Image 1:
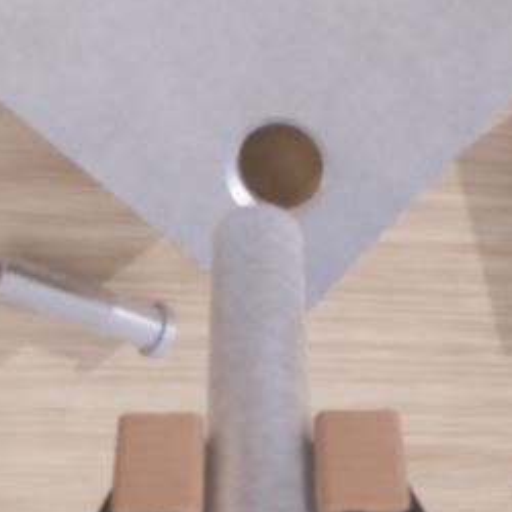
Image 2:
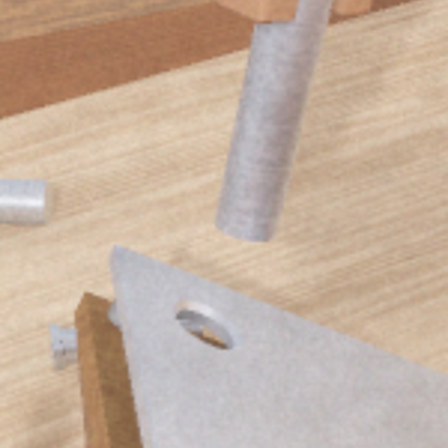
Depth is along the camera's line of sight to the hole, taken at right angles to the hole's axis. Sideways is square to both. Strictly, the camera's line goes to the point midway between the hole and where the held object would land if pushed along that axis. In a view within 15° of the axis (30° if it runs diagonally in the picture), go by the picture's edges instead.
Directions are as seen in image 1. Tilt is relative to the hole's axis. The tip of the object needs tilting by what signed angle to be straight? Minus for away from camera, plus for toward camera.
-9°

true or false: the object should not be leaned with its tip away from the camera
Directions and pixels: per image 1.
false

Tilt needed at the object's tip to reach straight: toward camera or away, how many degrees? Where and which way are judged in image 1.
Away, 9°

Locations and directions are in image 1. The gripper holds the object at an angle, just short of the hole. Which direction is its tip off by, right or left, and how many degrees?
Left, 13 degrees

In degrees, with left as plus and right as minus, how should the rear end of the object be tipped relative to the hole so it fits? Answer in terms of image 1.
+13°

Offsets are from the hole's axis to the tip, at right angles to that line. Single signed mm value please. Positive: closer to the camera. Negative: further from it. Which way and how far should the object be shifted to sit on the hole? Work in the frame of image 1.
3

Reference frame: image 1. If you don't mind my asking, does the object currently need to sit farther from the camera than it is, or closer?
closer

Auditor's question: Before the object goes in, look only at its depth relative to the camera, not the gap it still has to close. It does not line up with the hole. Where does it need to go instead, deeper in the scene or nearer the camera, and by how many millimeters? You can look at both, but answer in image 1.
Nearer the camera, 3 mm
